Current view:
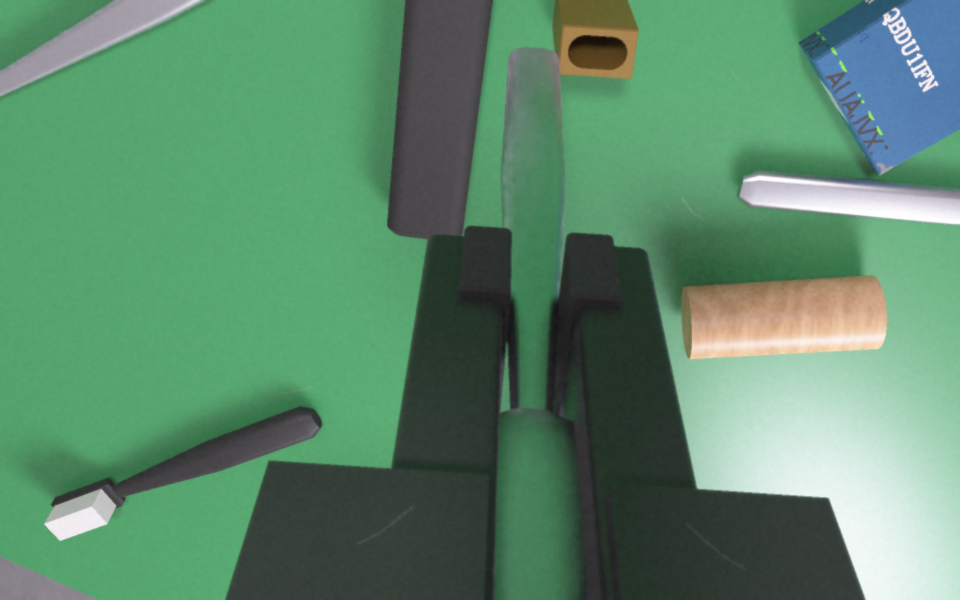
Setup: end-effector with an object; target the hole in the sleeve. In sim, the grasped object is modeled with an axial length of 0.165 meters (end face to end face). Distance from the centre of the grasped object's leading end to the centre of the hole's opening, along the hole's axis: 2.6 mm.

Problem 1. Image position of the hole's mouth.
(597, 52)
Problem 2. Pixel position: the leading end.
(534, 54)
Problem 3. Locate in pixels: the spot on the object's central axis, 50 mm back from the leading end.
(533, 150)
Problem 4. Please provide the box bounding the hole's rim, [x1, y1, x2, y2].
[567, 35, 627, 69]
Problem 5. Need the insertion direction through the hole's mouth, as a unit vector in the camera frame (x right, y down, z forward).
[0.03, -0.53, 0.85]
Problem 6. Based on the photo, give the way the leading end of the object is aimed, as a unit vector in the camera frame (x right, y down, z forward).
[0.05, -0.57, 0.82]
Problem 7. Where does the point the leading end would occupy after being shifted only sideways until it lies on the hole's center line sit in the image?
(598, 56)
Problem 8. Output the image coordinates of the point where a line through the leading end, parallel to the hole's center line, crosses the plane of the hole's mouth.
(533, 51)
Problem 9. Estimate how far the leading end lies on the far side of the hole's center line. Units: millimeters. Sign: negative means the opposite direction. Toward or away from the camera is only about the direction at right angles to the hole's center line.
-2.8
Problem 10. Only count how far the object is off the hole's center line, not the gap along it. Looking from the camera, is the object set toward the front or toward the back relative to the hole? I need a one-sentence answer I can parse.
It is set toward the front.
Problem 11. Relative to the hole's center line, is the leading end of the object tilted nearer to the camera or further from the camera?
Nearer
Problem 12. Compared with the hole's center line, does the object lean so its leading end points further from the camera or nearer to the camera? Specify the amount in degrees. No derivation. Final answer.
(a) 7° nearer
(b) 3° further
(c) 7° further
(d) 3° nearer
d
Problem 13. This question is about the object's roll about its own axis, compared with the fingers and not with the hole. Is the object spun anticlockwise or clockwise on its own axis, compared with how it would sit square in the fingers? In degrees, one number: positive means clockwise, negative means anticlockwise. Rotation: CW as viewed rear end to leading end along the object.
0
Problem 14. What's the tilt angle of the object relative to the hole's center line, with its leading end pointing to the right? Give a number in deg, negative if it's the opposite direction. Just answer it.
1
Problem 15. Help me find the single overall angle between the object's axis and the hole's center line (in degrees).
3°
